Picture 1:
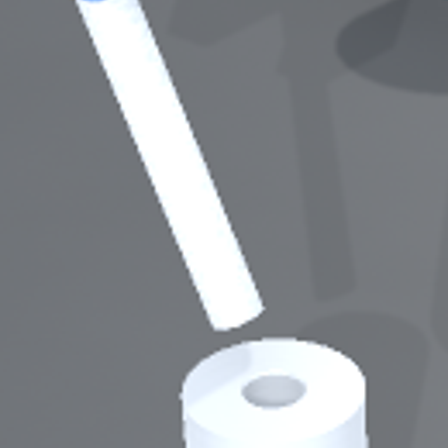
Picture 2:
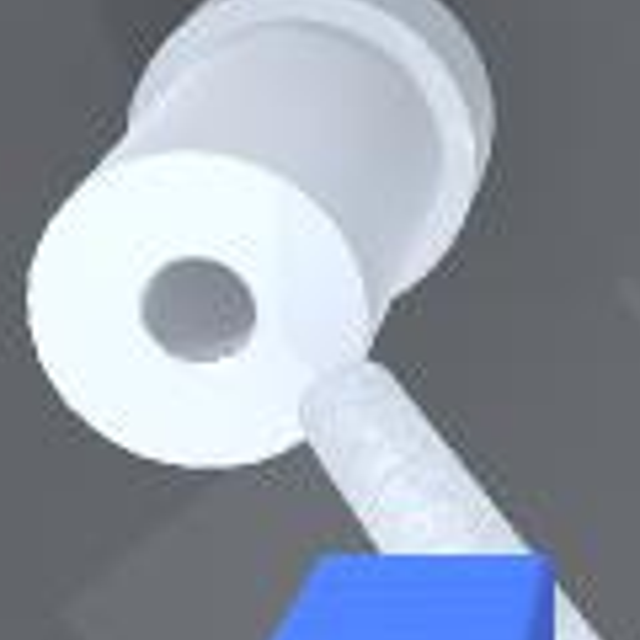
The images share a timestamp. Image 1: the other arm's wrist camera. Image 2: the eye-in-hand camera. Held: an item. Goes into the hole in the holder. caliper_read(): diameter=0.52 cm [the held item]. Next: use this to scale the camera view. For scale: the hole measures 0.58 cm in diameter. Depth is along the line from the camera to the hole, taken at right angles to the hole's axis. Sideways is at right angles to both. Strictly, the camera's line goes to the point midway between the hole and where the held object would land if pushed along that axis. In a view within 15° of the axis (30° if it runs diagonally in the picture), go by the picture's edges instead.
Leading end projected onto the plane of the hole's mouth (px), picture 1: [239, 341]
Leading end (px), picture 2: [350, 408]
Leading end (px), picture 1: [238, 317]
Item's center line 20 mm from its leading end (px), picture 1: [159, 126]
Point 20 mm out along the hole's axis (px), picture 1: [263, 204]
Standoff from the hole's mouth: 3 mm
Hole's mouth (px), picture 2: [198, 312]
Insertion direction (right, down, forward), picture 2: [-0.01, -0.27, 0.96]
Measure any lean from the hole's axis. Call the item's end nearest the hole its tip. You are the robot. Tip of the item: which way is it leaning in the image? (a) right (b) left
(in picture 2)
b
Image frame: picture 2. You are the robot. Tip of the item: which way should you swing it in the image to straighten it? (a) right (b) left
a
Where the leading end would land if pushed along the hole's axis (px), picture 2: [360, 386]
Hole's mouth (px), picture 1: [273, 389]
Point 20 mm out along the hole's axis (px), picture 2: [86, 482]
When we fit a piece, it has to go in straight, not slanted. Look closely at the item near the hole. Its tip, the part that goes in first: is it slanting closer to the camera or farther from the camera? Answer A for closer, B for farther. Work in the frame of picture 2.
B
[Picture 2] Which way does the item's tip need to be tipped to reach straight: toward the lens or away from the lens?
Toward the lens, by 14°.
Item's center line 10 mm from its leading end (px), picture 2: [403, 482]
